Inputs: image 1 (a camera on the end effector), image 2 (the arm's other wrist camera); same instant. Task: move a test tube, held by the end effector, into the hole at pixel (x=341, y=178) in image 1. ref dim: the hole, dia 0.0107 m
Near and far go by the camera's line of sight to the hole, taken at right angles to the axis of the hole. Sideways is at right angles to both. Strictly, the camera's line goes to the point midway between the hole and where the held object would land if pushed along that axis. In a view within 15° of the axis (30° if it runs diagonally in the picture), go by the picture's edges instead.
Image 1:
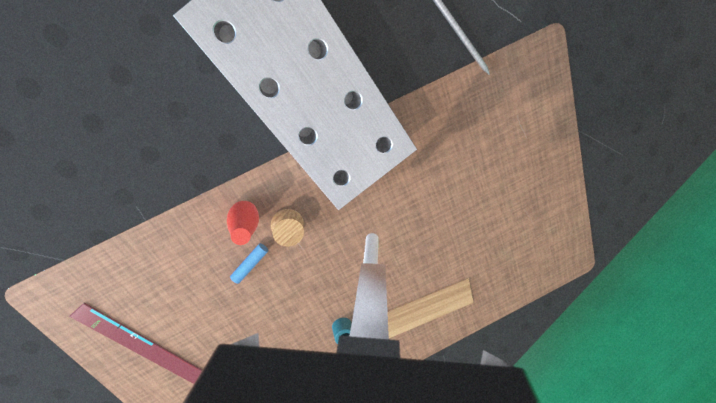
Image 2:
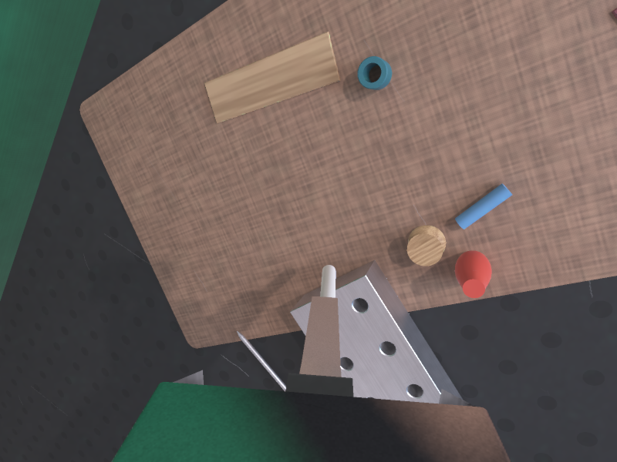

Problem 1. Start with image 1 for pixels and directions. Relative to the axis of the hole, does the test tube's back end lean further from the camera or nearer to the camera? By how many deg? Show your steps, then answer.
Leading end at [372, 238]
30 mm back along its center line: [370, 261]
If it were straight, that would be at [386, 262]
The difference has a component of 7.5 px nearer to the camera
At about 1.46 px/mm, that's 7.5 / 1.46 = 5.1 mm
Its back end leans asin(5.1 / 30) = 10° that way, so its leading end points further from the camera
So: 10° nearer
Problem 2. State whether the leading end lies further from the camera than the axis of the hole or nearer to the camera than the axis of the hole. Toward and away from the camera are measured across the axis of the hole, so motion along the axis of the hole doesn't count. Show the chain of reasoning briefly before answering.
Image 1: leading end at [372, 238], hole at [341, 178]
Image 2: leading end at [329, 270], hole at [360, 305]
Let g be the gap along the axis, d the offset away from image 1's camera, and s the offset to the right in image 1
s ≈ -3.2 mm
In image 1 it looks 43.2 mm out along the axis: 0.36 g + 0.93 d + 0.02 s = 43.2
In image 2 it looks -9.4 mm out along the axis: 0.52 g - 0.55 d + 0.65 s = -9.4
Solving: g = 24.9 mm, d = 36.9 mm
So: Further
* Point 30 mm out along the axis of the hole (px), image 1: [351, 193]
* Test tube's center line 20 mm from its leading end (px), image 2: [328, 286]
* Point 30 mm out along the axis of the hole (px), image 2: [348, 328]
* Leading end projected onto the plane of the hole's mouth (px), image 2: [340, 256]
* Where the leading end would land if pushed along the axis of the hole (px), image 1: [362, 222]
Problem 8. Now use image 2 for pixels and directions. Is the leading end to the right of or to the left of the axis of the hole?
Left
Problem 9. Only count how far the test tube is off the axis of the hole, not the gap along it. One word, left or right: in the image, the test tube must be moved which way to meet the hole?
right
